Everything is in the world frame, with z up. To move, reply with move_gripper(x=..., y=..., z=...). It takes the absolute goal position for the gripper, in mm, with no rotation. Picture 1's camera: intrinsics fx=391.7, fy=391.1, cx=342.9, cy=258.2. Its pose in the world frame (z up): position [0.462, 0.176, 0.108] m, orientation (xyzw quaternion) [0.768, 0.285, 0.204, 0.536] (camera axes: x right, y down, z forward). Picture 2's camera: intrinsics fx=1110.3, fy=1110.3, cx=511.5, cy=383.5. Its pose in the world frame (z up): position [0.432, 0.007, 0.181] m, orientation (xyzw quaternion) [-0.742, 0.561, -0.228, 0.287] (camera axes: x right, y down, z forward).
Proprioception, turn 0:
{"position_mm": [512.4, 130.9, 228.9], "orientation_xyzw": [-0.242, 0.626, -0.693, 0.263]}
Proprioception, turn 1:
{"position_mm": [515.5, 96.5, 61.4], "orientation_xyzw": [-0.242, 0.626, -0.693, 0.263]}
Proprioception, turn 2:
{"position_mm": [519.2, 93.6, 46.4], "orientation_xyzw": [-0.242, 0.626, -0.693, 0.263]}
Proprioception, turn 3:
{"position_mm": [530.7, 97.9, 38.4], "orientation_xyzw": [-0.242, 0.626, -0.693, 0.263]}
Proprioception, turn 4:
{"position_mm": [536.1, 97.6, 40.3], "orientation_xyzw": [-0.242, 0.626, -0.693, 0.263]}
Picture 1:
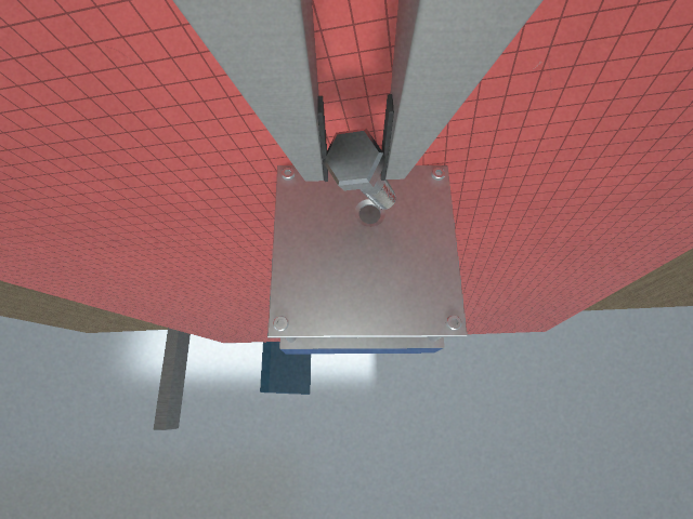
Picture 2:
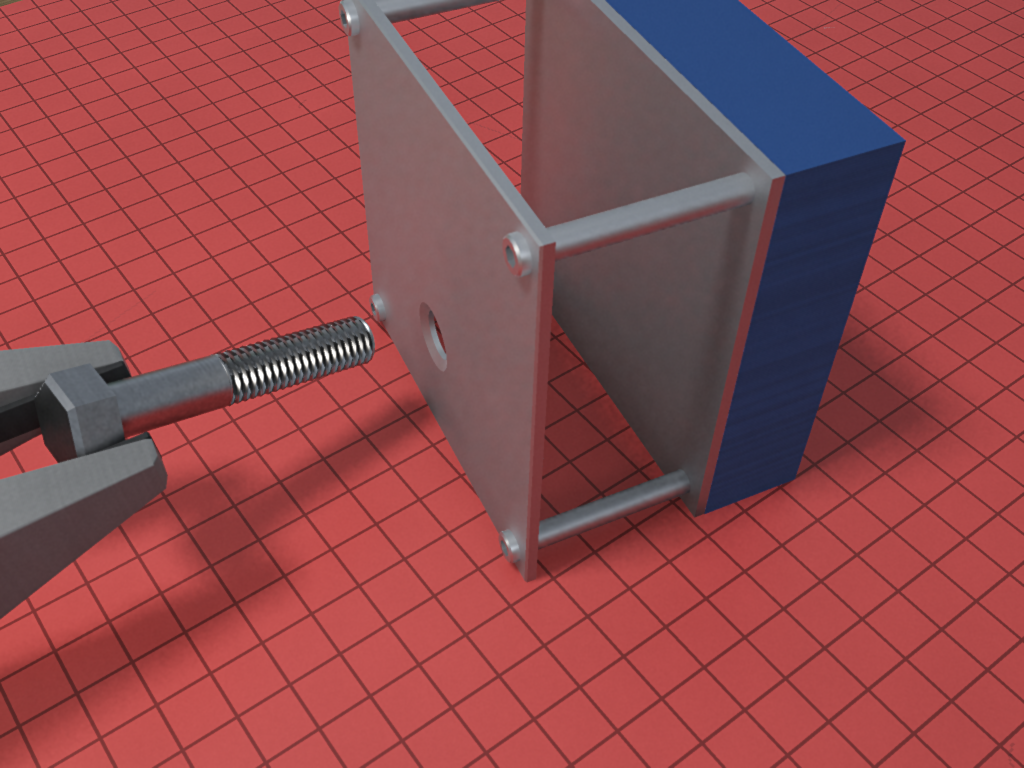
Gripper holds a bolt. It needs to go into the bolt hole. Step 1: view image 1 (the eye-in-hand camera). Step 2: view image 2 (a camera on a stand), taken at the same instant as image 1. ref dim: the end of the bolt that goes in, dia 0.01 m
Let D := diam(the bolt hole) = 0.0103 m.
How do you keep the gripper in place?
move_gripper(x=536.1, y=97.6, z=40.3)
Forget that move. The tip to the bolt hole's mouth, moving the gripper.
move_gripper(x=540.5, y=84.1, z=40.6)
